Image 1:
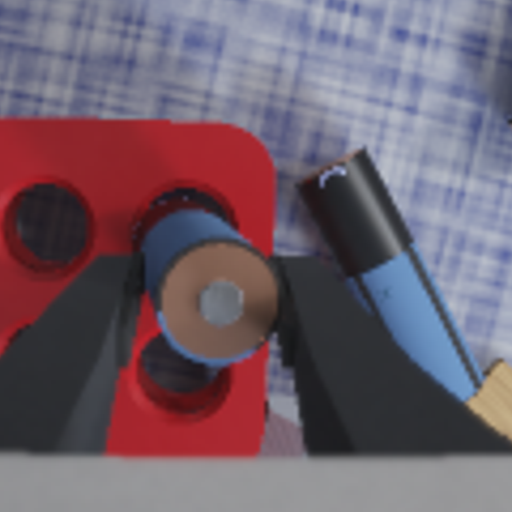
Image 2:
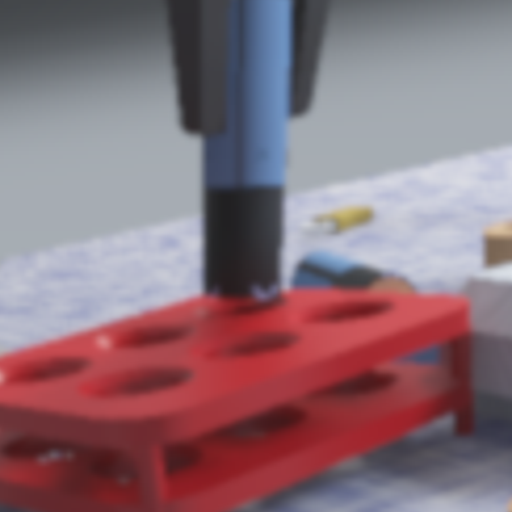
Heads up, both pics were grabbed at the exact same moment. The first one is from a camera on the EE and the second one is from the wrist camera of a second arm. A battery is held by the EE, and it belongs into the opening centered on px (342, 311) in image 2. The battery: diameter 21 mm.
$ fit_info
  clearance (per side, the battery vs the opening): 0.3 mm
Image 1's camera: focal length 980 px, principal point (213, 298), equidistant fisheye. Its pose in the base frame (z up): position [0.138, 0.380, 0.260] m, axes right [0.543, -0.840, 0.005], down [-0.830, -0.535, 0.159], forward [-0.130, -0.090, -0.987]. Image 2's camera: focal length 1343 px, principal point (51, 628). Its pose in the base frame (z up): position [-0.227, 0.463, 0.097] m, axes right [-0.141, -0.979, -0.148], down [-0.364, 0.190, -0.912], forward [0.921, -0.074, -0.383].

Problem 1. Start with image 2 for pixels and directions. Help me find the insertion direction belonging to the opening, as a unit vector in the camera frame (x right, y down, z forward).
[0.15, 0.91, 0.38]

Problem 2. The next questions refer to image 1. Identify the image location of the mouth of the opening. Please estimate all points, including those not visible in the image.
(179, 374)

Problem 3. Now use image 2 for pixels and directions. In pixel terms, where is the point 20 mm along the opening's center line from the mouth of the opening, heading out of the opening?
(336, 226)

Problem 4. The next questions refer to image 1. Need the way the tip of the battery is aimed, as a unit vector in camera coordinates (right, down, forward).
[-0.13, -0.19, 0.97]

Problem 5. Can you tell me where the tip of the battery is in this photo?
(177, 243)

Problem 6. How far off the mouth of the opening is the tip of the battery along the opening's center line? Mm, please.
3.1 mm

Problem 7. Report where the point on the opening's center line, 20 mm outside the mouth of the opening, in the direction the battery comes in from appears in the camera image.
(177, 395)

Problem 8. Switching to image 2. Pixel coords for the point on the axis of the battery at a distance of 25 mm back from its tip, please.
(243, 193)

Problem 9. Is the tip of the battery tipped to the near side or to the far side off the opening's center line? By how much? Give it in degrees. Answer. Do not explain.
4 degrees to the near side

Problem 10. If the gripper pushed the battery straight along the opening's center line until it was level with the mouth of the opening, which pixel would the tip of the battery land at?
(242, 307)

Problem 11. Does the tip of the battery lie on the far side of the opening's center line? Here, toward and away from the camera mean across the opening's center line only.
yes

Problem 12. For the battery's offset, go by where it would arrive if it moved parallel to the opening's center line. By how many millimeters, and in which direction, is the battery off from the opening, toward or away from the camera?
20.4 mm away from the camera

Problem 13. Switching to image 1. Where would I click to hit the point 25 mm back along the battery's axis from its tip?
(189, 260)

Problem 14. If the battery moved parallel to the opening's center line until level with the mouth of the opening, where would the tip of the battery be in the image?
(178, 242)

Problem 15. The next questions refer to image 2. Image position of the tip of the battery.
(241, 295)
